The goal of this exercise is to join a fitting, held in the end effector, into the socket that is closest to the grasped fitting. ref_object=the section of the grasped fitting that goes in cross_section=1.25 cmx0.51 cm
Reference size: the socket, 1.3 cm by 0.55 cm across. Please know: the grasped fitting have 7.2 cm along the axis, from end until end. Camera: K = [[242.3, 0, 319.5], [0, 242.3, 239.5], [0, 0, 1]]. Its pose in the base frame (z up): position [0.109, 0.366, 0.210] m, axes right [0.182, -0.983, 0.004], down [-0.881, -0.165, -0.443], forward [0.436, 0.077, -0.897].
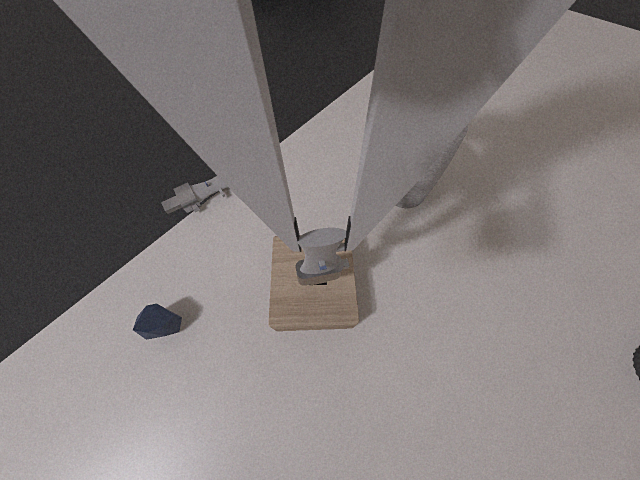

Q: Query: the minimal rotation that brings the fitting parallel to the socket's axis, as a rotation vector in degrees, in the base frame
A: [-2, 0, 0]
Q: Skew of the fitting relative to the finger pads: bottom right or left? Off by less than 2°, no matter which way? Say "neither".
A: left
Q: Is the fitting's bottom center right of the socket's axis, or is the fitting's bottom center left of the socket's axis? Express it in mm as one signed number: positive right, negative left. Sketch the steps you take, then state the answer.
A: Bottom at [317, 280], socket at [318, 281]
Gap along the axis ≈ 7.5 mm
Pushed straight in, it lands at [318, 283]
Its miss has a component of 0.1 px left
Scale that way ≈ 1.29 px/mm
Offset = 0.1 / 1.29 = 0.1 mm
=> -0.1
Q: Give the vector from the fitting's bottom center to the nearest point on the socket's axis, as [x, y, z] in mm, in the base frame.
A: [1.9, 0.3, 0.0]
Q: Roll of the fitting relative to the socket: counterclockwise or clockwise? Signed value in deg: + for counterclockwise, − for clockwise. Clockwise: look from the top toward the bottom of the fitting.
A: +10
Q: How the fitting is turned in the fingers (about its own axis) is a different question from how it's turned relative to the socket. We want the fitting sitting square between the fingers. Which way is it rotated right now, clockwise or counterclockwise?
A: Right now it's rotated counterclockwise, by 11°.
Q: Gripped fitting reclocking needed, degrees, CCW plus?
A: -11°
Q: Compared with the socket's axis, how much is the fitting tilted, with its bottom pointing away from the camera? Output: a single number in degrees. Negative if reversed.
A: 0
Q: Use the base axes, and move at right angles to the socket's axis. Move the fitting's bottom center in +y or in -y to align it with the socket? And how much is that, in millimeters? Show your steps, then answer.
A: Move right ≈ 0.1 mm, along [0.20, -0.98, 0.00]
Move away from the camera ≈ 1.9 mm, along [0.98, 0.20, 0.00]
y: 0.1 × -0.98 + 1.9 × 0.2 = 0.3 mm
=> +y, 0.3 mm
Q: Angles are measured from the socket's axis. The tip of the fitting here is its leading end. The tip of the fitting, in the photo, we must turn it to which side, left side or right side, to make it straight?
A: right
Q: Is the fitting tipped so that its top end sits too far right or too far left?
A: right
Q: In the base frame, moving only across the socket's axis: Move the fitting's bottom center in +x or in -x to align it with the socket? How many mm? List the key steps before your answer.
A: Move right ≈ 0.1 mm, along [0.20, -0.98, 0.00]
Move away from the camera ≈ 1.9 mm, along [0.98, 0.20, 0.00]
x: 0.1 × 0.2 + 1.9 × 0.98 = 1.9 mm
=> +x, 1.9 mm
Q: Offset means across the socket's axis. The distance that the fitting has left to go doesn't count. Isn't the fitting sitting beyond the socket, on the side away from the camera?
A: No
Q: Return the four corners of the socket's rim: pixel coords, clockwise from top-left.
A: [309, 278], [326, 277], [326, 284], [309, 284]
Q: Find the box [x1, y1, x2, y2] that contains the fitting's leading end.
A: [309, 276, 326, 285]
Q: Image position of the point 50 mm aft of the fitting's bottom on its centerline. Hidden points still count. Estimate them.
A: [320, 254]
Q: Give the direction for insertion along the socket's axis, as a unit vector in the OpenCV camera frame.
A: [0.00, 0.44, 0.90]
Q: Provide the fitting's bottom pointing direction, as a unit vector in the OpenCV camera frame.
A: [-0.04, 0.44, 0.90]
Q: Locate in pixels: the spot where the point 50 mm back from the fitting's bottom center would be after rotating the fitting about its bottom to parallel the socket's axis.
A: [317, 254]
